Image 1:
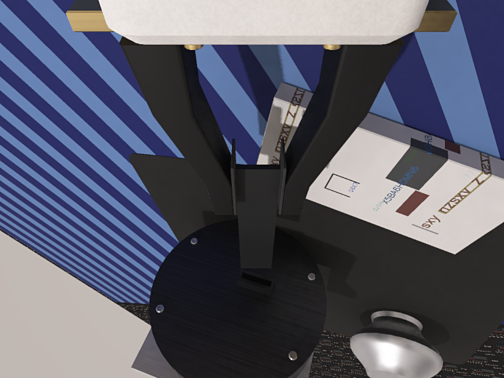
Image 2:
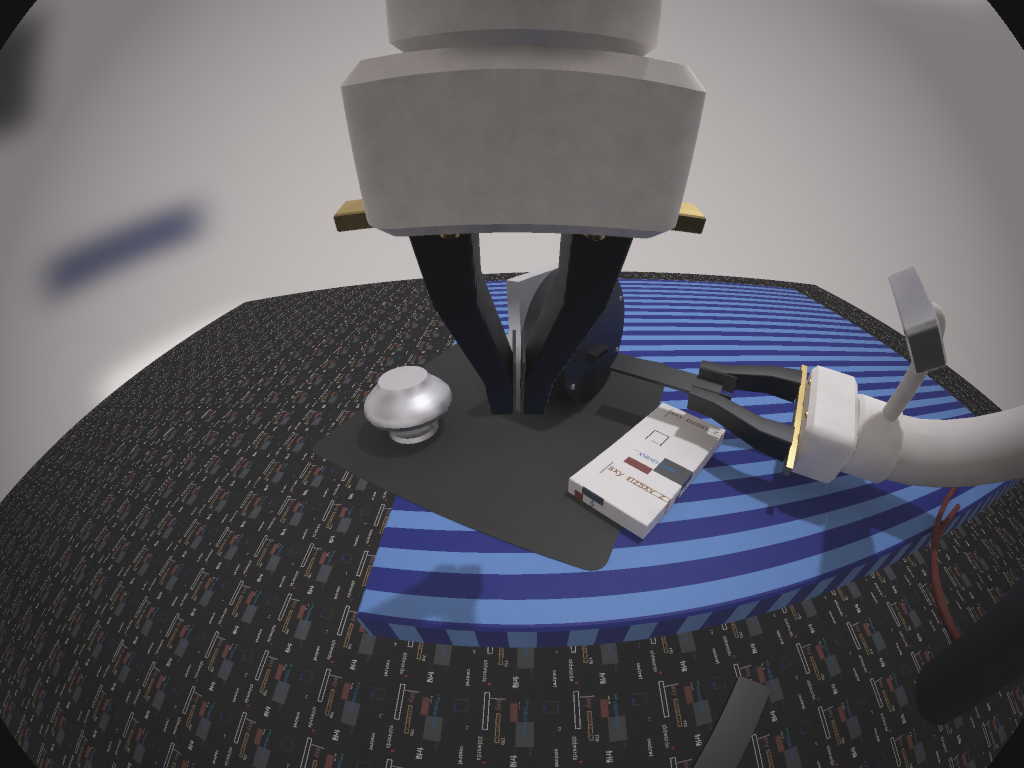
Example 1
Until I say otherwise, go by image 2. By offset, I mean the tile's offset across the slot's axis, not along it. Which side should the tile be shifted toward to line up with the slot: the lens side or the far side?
the lens side
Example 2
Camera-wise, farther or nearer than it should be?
Farther
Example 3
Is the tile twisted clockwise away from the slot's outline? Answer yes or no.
No
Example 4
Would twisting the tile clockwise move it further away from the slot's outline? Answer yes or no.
No
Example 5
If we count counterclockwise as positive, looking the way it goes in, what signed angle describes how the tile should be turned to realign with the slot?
-18°
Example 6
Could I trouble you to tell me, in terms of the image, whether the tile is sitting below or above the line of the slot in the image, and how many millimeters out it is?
Below, 2.8 mm
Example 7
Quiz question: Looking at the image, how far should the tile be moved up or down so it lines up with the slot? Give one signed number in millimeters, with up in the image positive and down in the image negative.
+2.8 mm
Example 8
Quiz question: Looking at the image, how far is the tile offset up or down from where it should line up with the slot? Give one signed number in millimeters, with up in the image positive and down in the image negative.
-2.8 mm
